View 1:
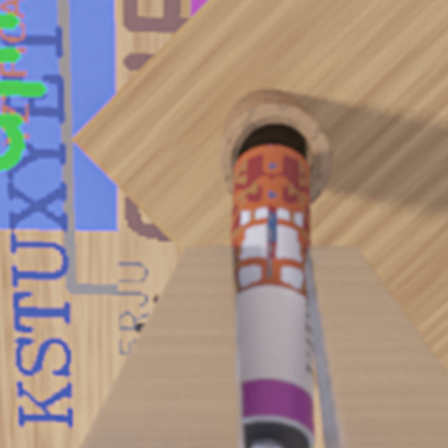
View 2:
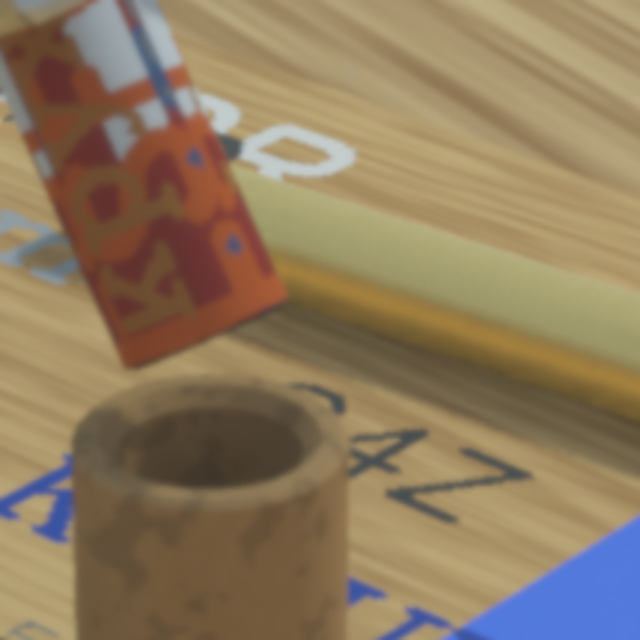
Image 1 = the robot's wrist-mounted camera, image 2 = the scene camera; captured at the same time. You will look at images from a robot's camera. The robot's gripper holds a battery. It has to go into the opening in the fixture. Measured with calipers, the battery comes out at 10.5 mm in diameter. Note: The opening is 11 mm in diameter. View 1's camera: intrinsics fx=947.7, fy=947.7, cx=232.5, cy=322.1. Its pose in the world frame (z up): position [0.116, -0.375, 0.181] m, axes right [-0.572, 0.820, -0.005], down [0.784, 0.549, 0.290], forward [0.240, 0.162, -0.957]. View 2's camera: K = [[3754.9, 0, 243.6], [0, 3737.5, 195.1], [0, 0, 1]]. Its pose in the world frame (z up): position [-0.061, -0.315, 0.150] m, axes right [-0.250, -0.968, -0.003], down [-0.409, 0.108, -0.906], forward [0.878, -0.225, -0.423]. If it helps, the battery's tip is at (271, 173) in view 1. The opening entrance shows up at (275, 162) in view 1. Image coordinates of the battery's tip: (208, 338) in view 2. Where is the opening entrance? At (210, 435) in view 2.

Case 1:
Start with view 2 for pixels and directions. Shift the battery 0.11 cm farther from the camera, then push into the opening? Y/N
No. That move goes the wrong way. Tilt the battery's rear end 23.3 degrees right and 25.4 degrees closer to the camera, pivoting on its tip. Shift the battery 0.11 cm closer to the camera. Then slide it straight in.

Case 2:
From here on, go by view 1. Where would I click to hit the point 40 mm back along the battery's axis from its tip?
(267, 415)

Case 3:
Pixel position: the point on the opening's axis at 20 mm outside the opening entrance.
(282, 183)

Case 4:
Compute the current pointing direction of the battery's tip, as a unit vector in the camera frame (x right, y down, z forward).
[0.04, -0.77, 0.63]

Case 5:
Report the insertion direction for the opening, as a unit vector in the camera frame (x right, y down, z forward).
[0.00, -0.29, 0.96]

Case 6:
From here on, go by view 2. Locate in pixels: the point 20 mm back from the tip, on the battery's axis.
(70, 26)

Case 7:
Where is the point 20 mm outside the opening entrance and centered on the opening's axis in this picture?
(207, 125)

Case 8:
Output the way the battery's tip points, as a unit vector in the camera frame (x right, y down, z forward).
[0.40, 0.92, 0.00]

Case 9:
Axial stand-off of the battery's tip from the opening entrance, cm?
0.59 cm

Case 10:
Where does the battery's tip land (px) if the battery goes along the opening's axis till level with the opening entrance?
(209, 426)

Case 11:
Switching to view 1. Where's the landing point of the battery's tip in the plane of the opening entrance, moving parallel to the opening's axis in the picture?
(270, 167)

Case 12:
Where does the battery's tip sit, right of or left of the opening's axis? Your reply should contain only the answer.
left

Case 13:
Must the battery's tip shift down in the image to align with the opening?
no

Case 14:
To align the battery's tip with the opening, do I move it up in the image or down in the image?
up
